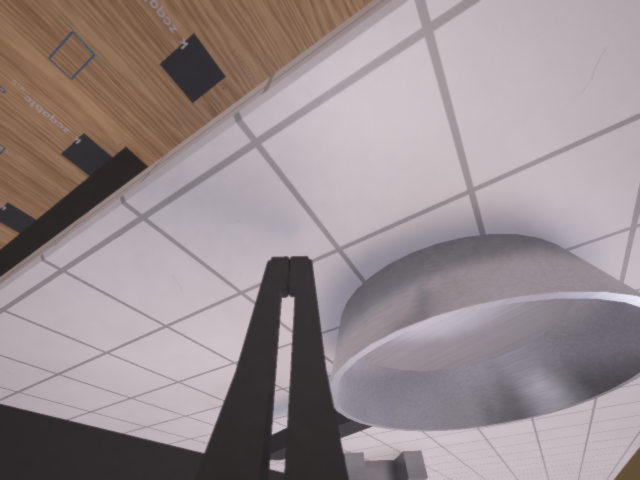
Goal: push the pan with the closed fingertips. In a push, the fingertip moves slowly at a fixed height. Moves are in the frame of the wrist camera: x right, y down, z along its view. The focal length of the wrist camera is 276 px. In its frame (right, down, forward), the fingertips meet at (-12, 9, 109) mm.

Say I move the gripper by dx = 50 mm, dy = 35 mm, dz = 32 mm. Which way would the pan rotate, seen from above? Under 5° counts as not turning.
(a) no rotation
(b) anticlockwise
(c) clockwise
a
